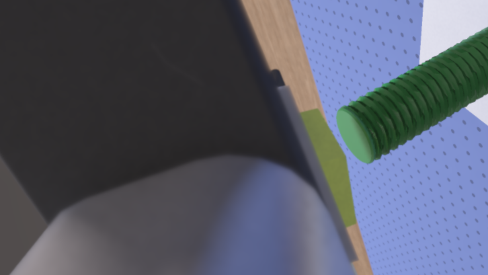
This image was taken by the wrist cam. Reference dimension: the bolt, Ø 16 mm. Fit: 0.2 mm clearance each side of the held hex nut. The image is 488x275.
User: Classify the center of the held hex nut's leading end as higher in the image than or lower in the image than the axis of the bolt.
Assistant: Lower

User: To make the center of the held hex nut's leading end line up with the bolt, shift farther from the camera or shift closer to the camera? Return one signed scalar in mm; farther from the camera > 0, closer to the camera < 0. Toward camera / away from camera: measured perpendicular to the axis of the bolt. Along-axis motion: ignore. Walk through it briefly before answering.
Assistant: Leading end at [329, 171], bolt at [353, 137]
Gap along the axis ≈ 11.8 mm
Pushed straight on, it lands at [372, 146]
Its miss has a component of 11.6 px closer to the camera
Scale that way ≈ 1.56 px/mm
Offset = 11.6 / 1.56 = 7.4 mm
Answer: 7.4

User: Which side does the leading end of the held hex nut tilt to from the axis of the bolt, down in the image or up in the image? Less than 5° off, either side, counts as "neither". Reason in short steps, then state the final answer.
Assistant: Leading end at [329, 171]
10 mm back along its center line: [287, 183]
If it were straight, that would be at [291, 193]
The difference has a component of 11.0 px up in the image
At about 4.61 px/mm, that's 11.0 / 4.61 = 2.4 mm
Its back end leans asin(2.4 / 10) = 14° that way, so its leading end points down in the image
Answer: Down
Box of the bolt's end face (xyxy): [336, 110, 371, 162]
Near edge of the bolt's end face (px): [362, 131]
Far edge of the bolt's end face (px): [344, 142]
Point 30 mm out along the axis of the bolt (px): [245, 198]
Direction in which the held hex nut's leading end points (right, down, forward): [0.94, -0.25, 0.24]
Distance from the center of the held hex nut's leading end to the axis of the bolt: 8.6 mm
